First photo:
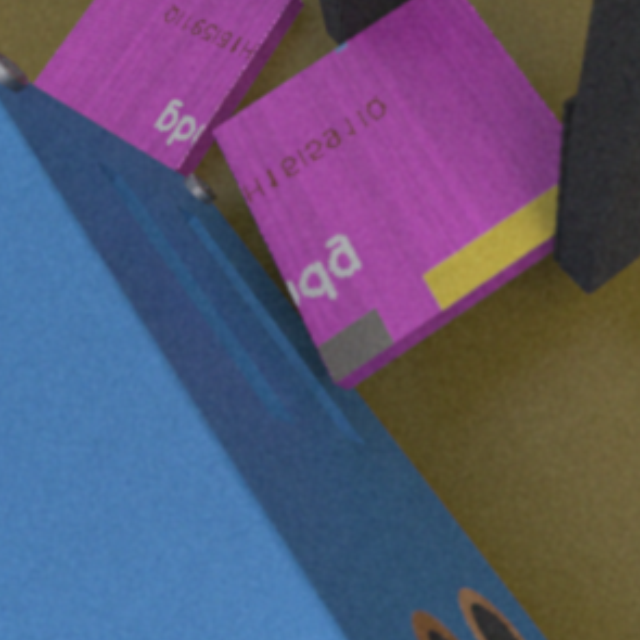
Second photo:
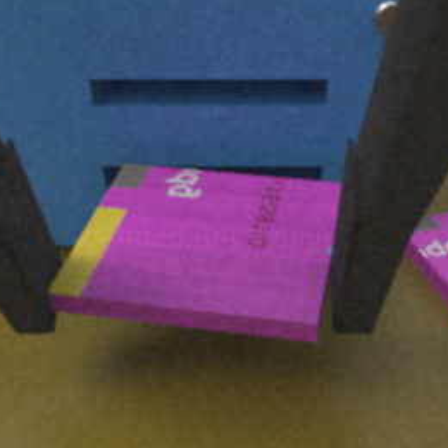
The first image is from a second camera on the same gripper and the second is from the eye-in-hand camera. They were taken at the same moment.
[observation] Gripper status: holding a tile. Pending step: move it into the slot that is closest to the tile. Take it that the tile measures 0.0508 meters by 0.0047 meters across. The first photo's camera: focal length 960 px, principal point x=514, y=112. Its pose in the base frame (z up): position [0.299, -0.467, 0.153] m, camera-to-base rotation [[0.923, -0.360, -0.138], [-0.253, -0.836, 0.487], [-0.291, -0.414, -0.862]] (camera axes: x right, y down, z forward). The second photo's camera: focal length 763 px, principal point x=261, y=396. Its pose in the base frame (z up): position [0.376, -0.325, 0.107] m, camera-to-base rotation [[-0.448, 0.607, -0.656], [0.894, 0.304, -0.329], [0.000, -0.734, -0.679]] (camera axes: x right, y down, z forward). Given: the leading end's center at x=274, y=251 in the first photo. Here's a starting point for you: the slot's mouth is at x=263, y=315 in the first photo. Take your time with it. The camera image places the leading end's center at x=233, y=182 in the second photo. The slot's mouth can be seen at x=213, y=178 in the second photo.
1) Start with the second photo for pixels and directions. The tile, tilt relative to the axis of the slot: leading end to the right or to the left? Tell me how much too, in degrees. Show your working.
Leading end at x=233, y=182
30 mm back along its center line: x=202, y=259
If it were straight, that would be at x=228, y=253
The difference has a component of 25.6 px to the left
At about 5.03 px/mm, that's 25.6 / 5.03 = 5.1 mm
Its rear end leans asin(5.1 / 30) = 10° that way, so its leading end points to the right
Answer: 10° right
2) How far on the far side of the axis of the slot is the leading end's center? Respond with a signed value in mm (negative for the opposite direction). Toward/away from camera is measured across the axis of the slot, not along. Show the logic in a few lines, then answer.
The second photo: leading end at x=233, y=182, slot at x=213, y=178
The first photo: leading end at x=274, y=251, slot at x=263, y=315
Let g be the gap along the axis, d the offset away from the second photo's camera, and s the offset to the right in the second photo
s ≈ 4.7 mm
In the second photo it looks 0.3 mm out along the axis: 0.45 g + 0.89 d - 0.02 s = 0.3
In the first photo it looks 8.0 mm out along the axis: 0.97 g + 0.18 d + 0.14 s = 8.0
Solving: g = 8.3 mm, d = -3.7 mm
Answer: -3.7
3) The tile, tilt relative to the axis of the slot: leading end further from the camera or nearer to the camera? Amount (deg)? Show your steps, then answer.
Leading end at x=233, y=182
30 mm back along its center line: x=202, y=259
If it were straight, that would be at x=228, y=253
The difference has a component of 9.8 px further from the camera
At about 4.29 px/mm, that's 9.8 / 4.29 = 2.3 mm
Its rear end leans asin(2.3 / 30) = 4° that way, so its leading end points nearer to the camera
Answer: 4° nearer
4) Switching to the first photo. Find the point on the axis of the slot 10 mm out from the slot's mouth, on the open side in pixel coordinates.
x=309, y=270
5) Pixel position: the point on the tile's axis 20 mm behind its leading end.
x=380, y=180
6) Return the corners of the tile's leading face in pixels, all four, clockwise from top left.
x=211, y=130, x=225, y=142, x=347, y=390, x=333, y=384
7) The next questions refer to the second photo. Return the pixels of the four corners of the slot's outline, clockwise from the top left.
x=102, y=166, x=323, y=166, x=321, y=189, x=105, y=189
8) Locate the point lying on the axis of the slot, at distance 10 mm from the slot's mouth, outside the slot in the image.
x=211, y=198
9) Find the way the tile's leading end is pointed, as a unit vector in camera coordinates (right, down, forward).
[0.18, -0.71, 0.68]
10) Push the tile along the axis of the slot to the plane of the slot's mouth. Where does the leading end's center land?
x=234, y=165
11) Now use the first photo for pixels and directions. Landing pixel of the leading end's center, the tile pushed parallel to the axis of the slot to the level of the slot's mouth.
x=236, y=288
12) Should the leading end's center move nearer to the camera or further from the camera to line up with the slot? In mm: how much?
0.1 mm nearer
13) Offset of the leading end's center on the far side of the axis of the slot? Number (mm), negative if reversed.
+0.1
